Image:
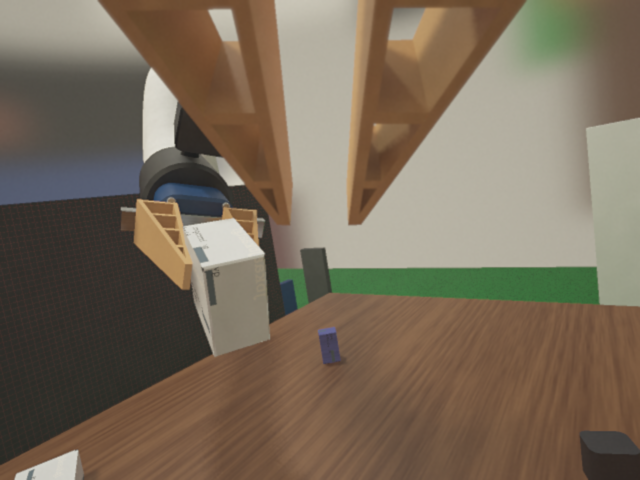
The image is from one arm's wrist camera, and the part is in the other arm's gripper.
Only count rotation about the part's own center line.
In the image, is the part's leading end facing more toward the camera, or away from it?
toward

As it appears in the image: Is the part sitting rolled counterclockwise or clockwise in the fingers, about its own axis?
counterclockwise
